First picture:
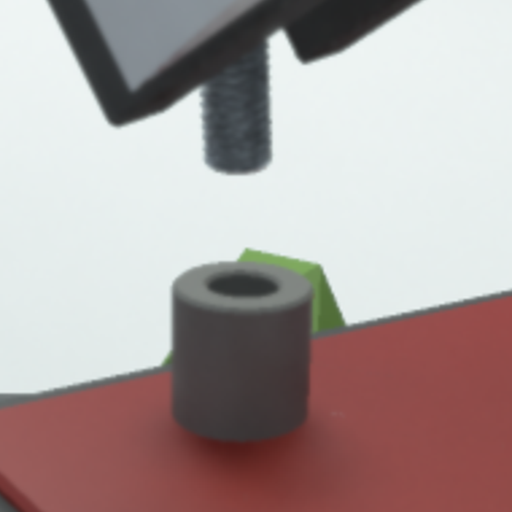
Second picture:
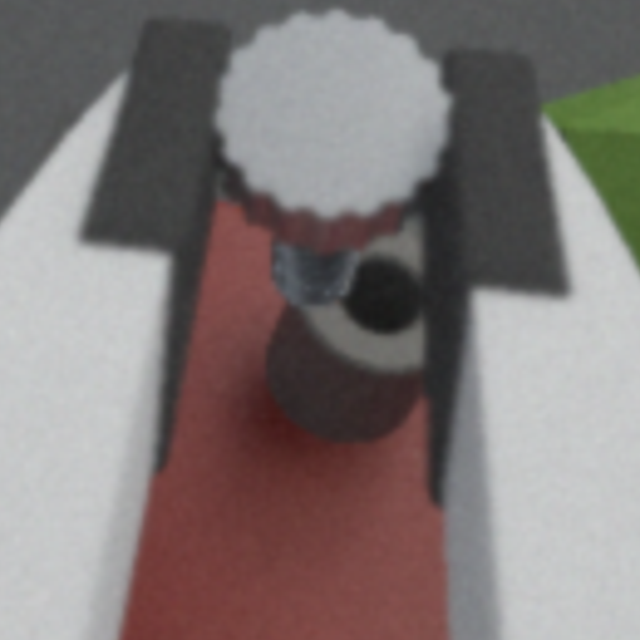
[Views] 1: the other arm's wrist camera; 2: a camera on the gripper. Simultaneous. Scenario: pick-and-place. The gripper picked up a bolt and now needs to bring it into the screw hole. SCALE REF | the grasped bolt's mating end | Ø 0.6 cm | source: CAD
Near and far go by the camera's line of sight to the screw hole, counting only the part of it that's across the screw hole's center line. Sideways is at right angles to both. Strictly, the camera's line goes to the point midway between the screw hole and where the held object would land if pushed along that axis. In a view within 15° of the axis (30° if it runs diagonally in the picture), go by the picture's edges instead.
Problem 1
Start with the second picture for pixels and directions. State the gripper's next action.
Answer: Swing the bolt's back end 7 deg to the right and 8 deg further from the camera, pivoting on its lower end. Move the bolt 5.4 mm to the right and 10.8 mm further from the camera. Then push it straight in.
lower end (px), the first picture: (238, 161)
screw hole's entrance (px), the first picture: (243, 283)
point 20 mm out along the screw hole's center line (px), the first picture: (248, 80)
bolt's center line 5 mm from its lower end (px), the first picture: (235, 107)
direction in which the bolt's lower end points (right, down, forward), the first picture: [-0.09, 0.84, 0.54]
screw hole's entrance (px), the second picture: (382, 294)
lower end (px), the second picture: (311, 272)
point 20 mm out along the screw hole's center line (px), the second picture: (449, 162)
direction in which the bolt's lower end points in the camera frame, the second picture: [0.03, 0.49, 0.87]
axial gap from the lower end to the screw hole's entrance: 15.9 mm
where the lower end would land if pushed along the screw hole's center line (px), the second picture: (267, 371)
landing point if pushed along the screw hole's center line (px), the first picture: (234, 331)
